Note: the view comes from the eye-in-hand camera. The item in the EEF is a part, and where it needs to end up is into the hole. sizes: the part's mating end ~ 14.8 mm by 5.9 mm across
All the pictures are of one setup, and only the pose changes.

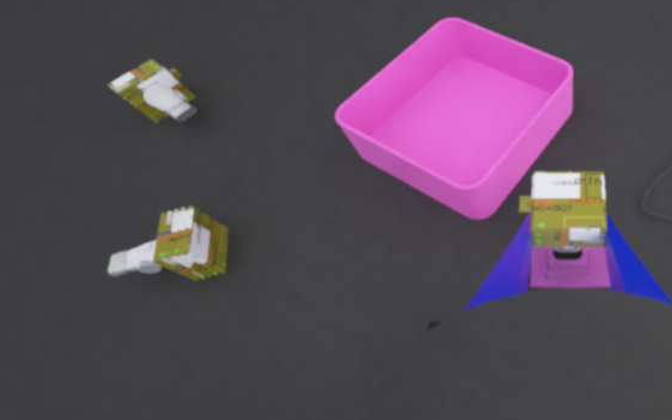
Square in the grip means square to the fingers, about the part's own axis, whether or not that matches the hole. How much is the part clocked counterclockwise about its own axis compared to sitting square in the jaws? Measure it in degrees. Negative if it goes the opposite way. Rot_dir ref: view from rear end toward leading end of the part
0
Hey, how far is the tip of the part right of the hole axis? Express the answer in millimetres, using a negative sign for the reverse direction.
0.0
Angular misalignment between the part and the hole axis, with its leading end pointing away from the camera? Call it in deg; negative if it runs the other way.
0
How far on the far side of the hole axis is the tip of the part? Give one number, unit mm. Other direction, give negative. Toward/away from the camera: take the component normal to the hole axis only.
0.0
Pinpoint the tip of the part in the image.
(567, 247)

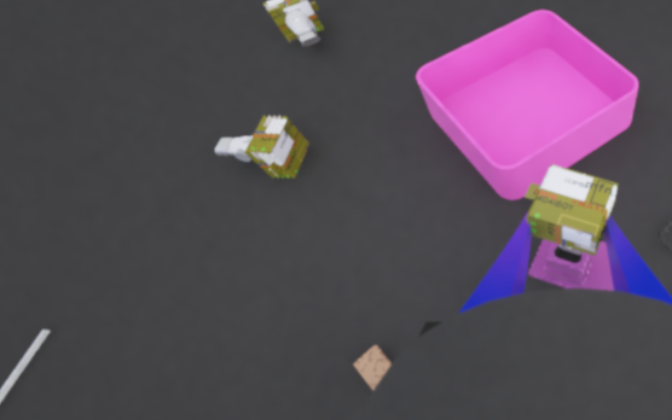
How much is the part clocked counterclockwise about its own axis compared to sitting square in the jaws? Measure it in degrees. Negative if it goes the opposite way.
-20
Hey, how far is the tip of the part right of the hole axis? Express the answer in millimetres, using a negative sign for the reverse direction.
2.2
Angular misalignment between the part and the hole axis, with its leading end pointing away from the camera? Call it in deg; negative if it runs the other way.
0
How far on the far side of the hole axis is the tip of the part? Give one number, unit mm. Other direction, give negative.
-3.0
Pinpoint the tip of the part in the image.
(572, 247)

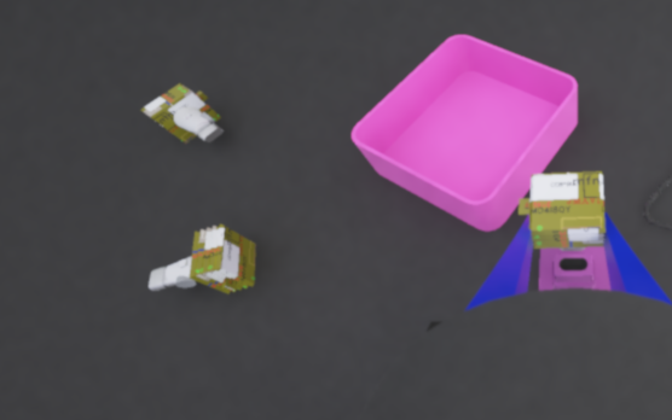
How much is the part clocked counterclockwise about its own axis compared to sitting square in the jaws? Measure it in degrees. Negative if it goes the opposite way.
0
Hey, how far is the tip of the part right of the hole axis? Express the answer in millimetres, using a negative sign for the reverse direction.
0.0
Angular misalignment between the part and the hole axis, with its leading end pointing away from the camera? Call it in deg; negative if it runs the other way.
1
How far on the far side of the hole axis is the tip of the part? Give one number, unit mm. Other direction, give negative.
2.4
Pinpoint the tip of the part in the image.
(572, 246)

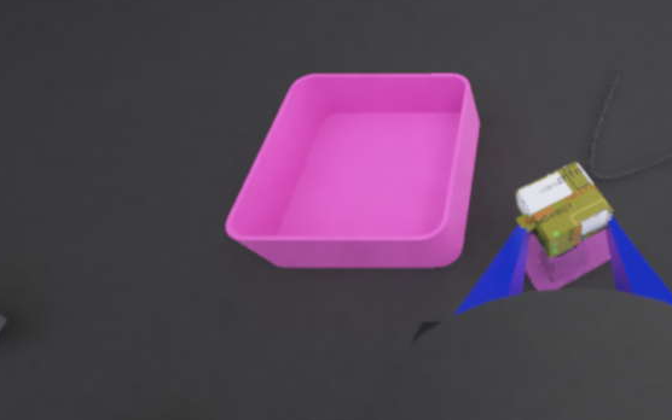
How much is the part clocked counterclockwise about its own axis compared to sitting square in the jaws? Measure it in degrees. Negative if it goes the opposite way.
31
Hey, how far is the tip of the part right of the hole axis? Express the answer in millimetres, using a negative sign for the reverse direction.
-0.2
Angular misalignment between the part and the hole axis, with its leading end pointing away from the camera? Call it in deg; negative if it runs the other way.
1
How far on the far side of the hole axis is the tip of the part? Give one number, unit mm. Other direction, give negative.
-0.9
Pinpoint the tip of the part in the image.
(563, 247)

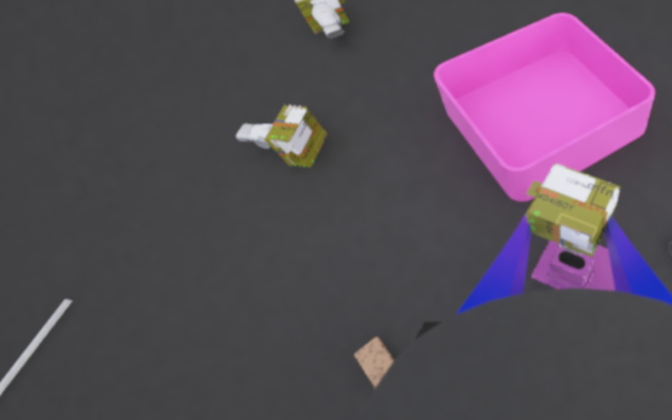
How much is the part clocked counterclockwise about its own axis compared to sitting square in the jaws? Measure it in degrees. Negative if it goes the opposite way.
-24
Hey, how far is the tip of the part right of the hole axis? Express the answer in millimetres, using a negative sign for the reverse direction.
-0.3
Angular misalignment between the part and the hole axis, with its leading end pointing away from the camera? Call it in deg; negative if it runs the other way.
0
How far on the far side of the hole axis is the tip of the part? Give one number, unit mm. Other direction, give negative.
0.1
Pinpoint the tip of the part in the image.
(571, 247)

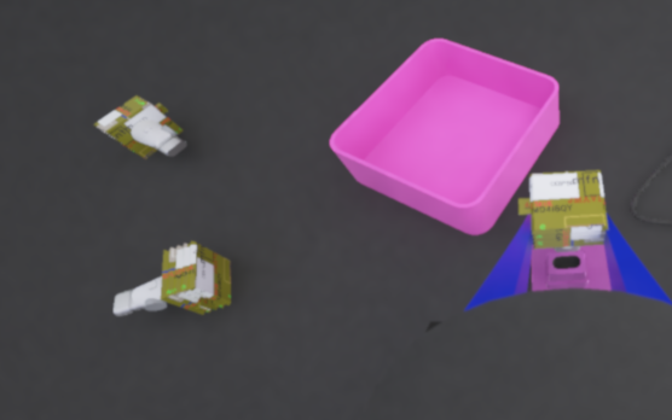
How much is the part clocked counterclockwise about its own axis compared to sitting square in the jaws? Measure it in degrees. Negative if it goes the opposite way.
4
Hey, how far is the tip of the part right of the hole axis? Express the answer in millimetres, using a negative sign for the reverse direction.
0.0
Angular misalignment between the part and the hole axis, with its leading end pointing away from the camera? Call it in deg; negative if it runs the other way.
0
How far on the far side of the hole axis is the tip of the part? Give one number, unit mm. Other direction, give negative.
0.0
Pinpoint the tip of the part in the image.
(566, 247)

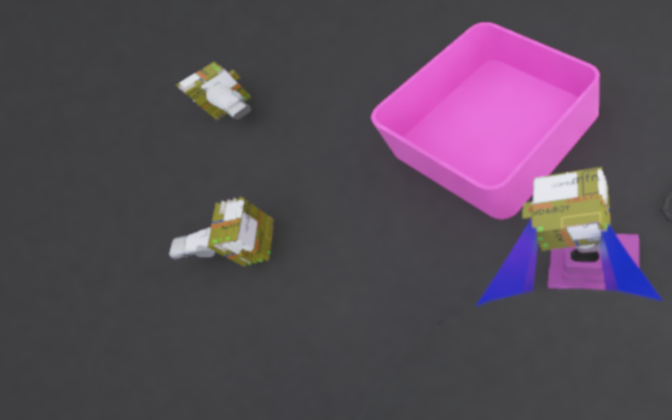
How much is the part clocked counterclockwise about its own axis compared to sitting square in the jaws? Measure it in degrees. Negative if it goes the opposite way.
0
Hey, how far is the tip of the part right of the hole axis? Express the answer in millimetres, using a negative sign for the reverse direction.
3.7
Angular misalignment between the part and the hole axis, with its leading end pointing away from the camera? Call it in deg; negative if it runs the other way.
0
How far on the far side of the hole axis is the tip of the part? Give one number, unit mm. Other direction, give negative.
-0.2
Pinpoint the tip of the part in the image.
(591, 247)
